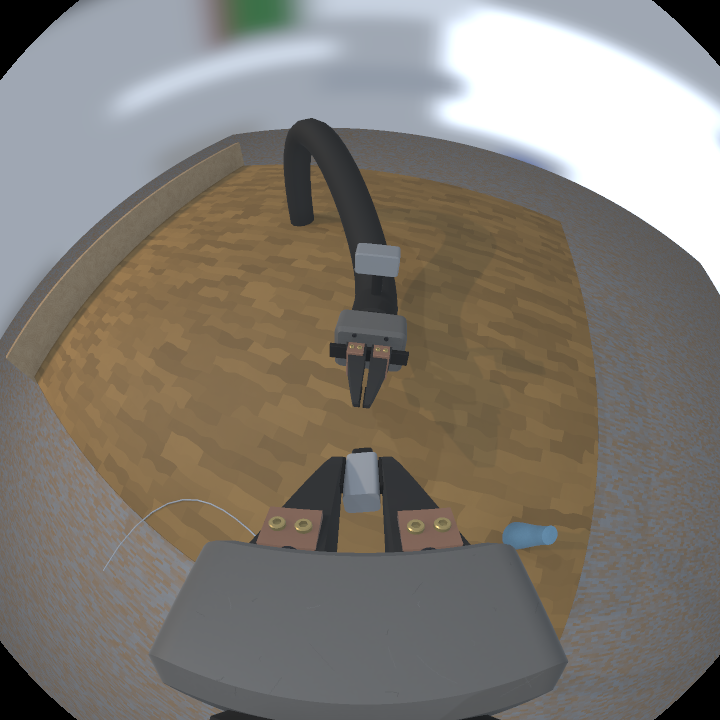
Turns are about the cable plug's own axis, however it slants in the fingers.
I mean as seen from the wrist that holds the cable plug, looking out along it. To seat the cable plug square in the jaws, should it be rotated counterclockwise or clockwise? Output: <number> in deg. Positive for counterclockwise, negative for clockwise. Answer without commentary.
-7
